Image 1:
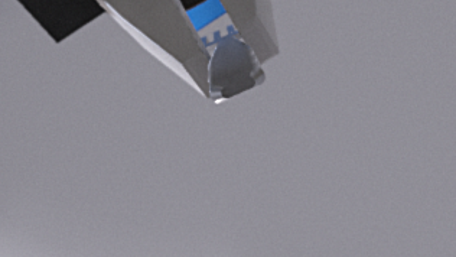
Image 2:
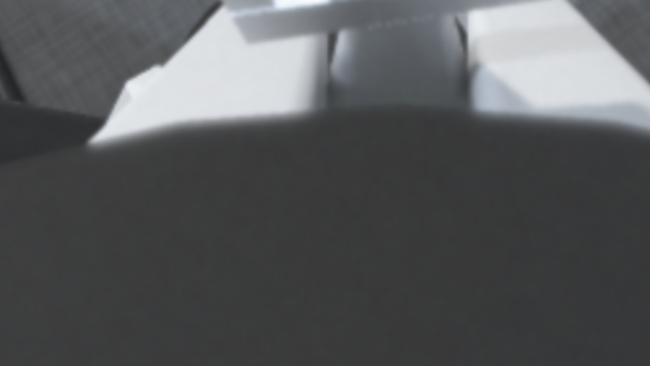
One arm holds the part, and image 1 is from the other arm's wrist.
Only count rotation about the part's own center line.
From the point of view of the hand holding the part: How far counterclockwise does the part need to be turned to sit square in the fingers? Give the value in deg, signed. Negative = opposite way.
-9
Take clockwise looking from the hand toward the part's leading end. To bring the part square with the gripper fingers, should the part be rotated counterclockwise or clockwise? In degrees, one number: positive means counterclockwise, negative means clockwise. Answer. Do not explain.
-9
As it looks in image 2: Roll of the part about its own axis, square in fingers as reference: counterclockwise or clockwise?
counterclockwise
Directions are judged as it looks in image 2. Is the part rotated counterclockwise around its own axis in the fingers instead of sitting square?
yes
